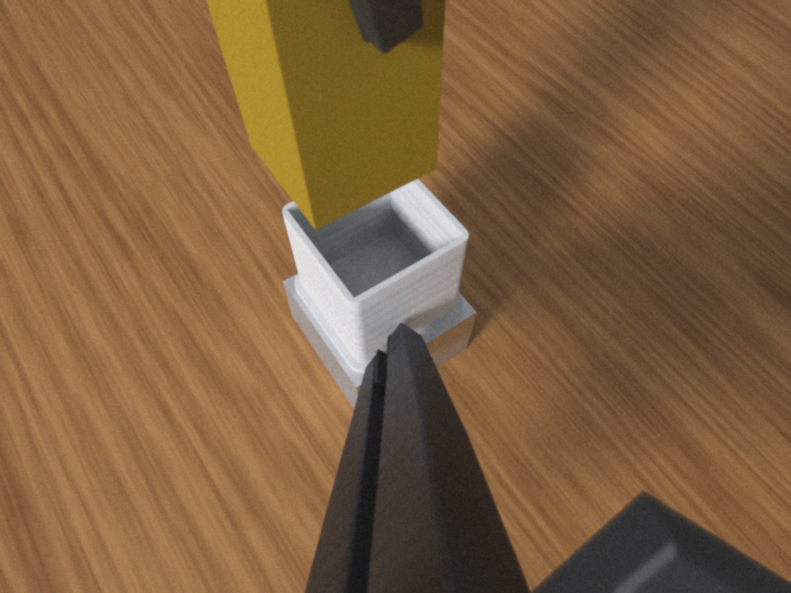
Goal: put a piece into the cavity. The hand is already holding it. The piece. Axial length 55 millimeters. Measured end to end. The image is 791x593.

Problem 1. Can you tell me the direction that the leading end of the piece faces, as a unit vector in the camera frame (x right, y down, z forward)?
[0.03, 0.55, 0.84]

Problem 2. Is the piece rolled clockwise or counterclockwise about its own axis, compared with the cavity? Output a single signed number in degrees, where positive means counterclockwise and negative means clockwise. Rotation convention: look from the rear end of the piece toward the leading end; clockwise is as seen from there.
-1

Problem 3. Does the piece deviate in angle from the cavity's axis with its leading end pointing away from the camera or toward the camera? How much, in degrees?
toward, 2 degrees

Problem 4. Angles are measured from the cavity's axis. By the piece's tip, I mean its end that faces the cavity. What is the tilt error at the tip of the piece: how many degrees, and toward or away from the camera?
2° toward the camera

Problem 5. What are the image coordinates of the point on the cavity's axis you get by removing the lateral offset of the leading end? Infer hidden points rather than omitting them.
(370, 147)

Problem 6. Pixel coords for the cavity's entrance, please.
(374, 222)

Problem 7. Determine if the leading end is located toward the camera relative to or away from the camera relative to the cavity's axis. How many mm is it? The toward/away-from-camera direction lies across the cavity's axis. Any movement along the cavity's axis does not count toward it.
toward, 3.0 mm

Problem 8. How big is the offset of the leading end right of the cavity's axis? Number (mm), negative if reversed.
-6.3

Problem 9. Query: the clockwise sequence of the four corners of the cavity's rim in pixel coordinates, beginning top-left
(286, 209), (391, 157), (464, 235), (354, 298)

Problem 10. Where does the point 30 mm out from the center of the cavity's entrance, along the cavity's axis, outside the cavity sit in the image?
(369, 133)

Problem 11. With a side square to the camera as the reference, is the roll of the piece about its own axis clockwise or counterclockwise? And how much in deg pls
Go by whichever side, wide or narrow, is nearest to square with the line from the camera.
counterclockwise, 25 degrees

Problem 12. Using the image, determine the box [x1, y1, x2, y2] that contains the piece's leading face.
[255, 100, 433, 229]

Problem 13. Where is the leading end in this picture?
(342, 159)

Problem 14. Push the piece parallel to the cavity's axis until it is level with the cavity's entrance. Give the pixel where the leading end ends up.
(350, 233)

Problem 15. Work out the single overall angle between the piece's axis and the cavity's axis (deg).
2 degrees
